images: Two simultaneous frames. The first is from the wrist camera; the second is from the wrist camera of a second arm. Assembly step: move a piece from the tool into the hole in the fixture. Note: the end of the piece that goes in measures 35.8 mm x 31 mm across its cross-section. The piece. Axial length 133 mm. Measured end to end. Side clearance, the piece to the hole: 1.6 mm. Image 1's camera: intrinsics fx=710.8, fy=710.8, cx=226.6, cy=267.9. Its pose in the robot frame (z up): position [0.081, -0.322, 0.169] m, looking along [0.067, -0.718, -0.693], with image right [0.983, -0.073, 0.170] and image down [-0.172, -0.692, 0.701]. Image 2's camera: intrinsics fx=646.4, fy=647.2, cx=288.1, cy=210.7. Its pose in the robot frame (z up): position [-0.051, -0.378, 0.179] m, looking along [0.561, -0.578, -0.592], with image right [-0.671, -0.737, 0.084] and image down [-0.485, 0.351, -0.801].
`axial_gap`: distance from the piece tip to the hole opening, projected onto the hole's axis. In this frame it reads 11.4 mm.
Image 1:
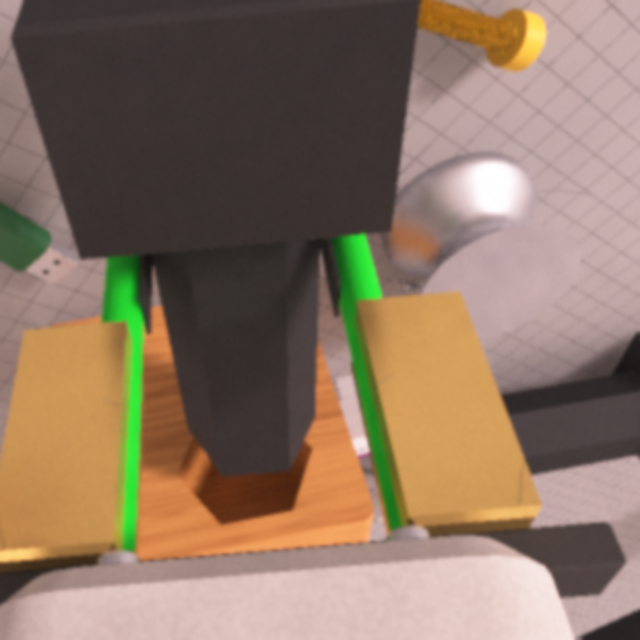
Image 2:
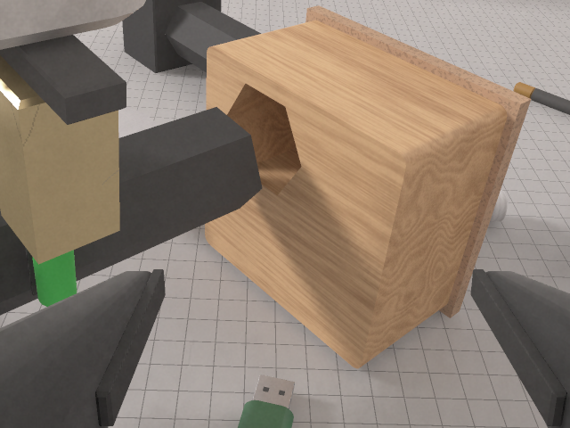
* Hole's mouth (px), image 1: x=245, y=461
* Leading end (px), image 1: x=251, y=422
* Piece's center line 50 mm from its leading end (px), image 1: x=240, y=305
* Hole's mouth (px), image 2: x=261, y=140
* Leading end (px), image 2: x=228, y=158
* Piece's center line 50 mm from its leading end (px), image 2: x=93, y=211
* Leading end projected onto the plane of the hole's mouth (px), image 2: x=254, y=148
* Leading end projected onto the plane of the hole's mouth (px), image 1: x=253, y=443
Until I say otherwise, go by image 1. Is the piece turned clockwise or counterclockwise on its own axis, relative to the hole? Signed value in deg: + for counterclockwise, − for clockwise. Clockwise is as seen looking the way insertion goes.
-7
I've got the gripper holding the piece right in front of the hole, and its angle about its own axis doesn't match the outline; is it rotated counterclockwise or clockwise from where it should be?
It's rotated 7° clockwise from where it should be.
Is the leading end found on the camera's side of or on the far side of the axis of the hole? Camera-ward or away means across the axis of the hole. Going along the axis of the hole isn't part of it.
Far side
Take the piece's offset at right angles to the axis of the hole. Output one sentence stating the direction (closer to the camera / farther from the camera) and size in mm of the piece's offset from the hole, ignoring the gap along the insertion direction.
The piece is 5.3 mm farther from the camera.
